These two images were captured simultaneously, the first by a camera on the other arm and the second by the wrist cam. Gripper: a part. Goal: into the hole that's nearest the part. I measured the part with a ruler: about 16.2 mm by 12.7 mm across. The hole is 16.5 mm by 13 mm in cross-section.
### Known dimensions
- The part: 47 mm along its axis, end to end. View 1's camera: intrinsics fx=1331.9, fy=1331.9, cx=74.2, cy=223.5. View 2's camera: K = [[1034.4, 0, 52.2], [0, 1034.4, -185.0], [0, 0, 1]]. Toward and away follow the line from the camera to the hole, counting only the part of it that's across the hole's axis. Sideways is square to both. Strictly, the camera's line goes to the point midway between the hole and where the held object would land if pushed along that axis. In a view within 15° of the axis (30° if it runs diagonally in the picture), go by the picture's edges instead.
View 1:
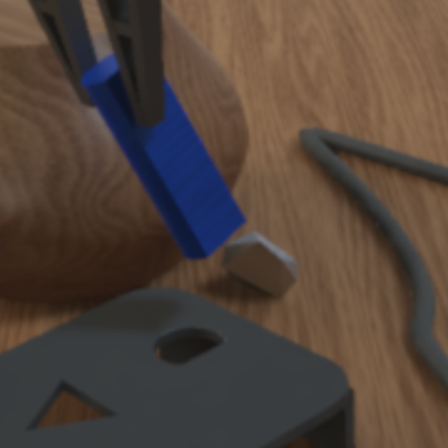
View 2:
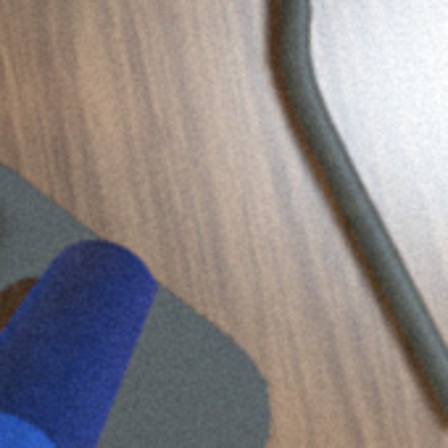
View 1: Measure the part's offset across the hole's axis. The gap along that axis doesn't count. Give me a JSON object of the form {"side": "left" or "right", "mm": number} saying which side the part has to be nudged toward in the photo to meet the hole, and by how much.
{"side": "left", "mm": 7.5}
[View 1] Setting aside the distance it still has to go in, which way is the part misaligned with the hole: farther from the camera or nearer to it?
Farther
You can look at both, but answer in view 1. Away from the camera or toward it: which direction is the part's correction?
Toward the camera.
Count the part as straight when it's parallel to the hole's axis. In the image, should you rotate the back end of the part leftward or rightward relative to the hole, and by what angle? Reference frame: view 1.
Rightward, 23.8°
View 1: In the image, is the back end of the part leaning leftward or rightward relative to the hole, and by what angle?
Leftward, 23.8°
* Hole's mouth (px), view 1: x=189, y=345
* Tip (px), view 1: x=215, y=237
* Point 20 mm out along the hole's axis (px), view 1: x=183, y=267
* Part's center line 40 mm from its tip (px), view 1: x=130, y=91
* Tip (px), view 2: x=100, y=302
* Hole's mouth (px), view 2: x=35, y=336
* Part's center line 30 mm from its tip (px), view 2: x=43, y=412
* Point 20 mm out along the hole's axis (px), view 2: x=57, y=386
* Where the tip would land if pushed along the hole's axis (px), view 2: x=70, y=259
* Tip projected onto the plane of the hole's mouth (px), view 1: x=220, y=322
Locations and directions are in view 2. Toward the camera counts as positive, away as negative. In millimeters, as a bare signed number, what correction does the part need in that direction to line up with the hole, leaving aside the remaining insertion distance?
-6.6
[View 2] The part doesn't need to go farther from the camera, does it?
Yes, it does.
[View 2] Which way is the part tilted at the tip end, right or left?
Right
